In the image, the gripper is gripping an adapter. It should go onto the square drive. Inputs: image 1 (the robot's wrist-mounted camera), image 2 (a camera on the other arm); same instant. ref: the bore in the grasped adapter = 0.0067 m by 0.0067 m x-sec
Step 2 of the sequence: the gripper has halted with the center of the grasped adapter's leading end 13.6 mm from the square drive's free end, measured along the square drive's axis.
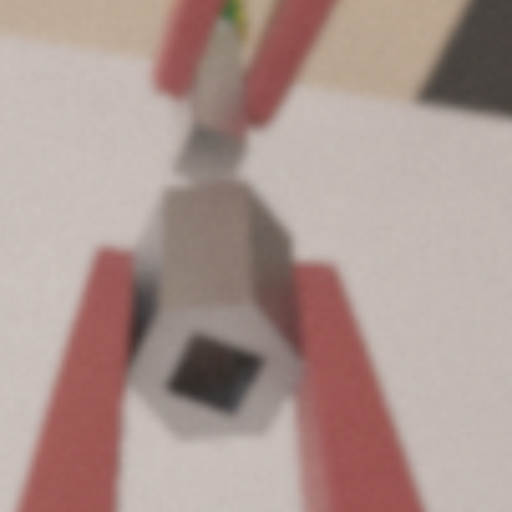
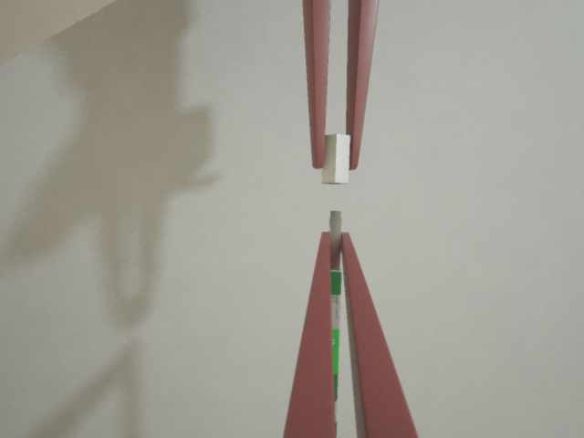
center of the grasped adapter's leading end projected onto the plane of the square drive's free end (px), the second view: (333, 210)
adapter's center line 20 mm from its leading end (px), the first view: (214, 352)
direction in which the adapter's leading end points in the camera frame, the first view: [0.12, -0.47, 0.87]
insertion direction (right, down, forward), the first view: [0.12, -0.47, 0.87]
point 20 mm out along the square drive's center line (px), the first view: (211, 252)
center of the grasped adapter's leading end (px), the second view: (334, 183)
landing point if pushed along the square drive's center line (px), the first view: (210, 179)
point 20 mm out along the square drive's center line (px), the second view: (337, 170)
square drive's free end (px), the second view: (335, 210)
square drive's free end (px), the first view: (209, 158)
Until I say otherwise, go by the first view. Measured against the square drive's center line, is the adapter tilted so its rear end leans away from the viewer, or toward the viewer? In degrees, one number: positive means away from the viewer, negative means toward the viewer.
0.0
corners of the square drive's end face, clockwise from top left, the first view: (193, 122), (251, 144), (225, 194), (169, 173)
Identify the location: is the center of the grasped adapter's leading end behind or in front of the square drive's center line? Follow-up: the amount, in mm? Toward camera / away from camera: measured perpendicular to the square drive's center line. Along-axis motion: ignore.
behind, 2.4 mm
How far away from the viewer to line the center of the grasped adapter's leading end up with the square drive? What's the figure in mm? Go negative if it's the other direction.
-2.4
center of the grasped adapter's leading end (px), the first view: (212, 241)
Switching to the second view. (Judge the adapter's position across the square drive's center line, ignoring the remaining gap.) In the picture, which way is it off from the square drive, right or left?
left
